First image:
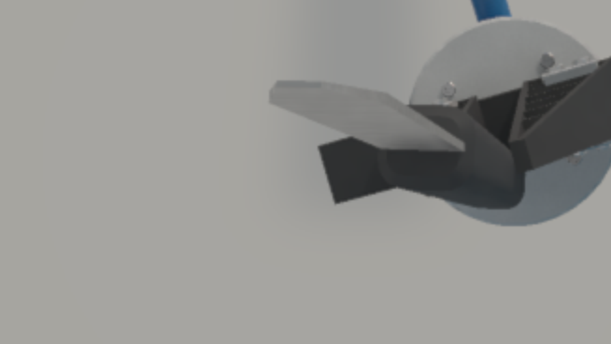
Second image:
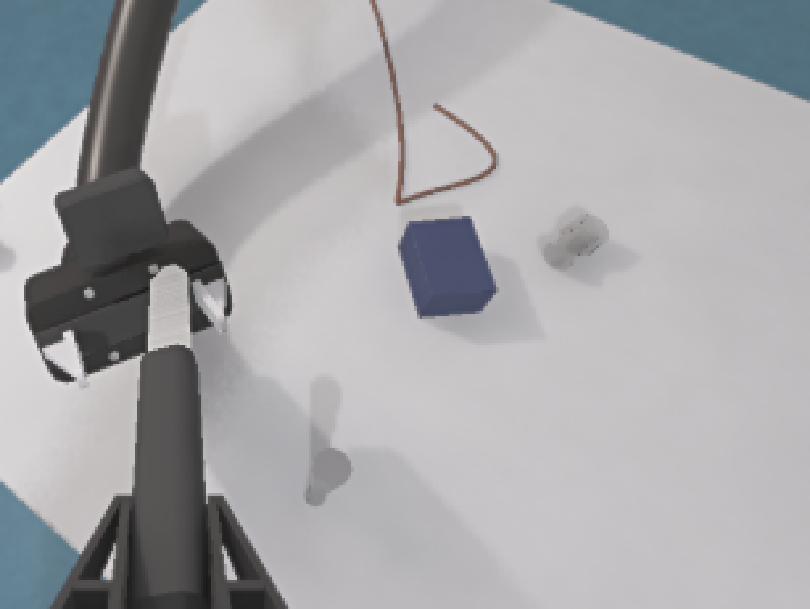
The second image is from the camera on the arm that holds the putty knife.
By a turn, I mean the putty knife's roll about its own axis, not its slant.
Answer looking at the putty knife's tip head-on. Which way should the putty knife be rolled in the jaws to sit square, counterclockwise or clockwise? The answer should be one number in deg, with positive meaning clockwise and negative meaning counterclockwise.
-17
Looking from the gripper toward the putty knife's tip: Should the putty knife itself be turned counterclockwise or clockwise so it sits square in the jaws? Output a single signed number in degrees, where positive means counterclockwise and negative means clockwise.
-17
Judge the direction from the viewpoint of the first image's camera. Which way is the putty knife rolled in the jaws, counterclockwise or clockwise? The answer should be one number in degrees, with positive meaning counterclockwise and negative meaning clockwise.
-17
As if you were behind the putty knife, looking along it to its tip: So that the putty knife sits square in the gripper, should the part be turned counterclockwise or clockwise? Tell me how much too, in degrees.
17° clockwise
